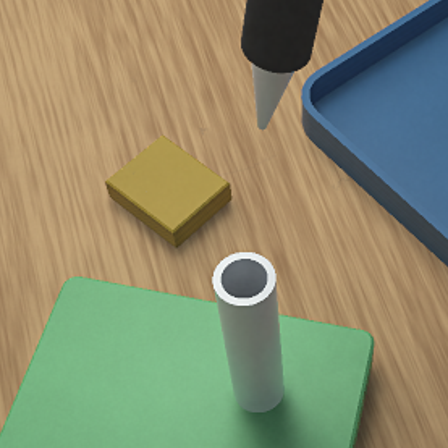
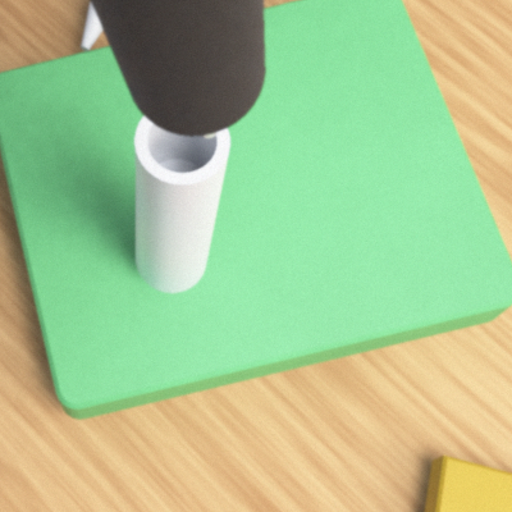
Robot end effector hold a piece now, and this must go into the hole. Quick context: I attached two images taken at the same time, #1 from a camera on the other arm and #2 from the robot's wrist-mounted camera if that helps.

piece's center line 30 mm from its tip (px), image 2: (185, 24)
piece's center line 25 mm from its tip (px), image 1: (281, 20)
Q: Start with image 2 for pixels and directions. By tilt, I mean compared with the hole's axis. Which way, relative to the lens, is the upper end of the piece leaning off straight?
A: Toward the lens
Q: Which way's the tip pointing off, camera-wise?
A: Away from the camera.
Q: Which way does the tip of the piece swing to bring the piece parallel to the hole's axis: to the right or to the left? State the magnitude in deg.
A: left, 6.0°
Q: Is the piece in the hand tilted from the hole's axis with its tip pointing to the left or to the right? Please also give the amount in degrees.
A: right, 6.0°
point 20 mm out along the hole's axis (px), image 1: (237, 223)
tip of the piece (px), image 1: (262, 126)
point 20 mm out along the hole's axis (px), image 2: (188, 74)
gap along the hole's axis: 33.5 mm
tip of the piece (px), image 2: (208, 130)
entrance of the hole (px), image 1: (244, 278)
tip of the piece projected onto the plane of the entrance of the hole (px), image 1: (270, 228)
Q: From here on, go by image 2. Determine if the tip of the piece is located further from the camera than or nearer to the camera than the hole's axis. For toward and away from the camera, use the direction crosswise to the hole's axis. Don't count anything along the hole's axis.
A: nearer
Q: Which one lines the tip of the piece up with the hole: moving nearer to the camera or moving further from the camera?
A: further
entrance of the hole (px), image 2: (182, 140)
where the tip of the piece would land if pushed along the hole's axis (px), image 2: (193, 233)
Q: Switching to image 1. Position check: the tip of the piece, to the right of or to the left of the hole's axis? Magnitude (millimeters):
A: right, 6.5 mm
